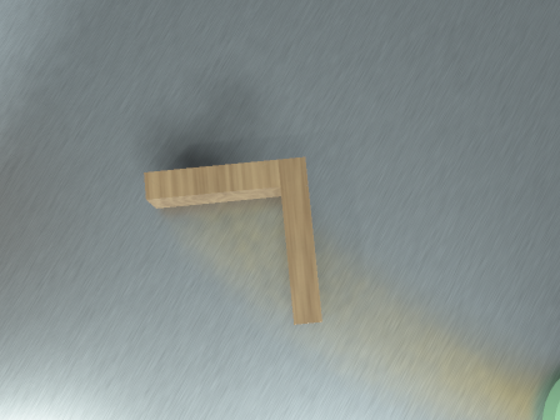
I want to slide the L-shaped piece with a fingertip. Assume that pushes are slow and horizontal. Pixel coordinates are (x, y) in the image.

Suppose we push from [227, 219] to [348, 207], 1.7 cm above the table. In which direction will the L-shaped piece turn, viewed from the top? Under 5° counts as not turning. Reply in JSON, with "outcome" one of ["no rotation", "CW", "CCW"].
{"outcome": "no rotation"}
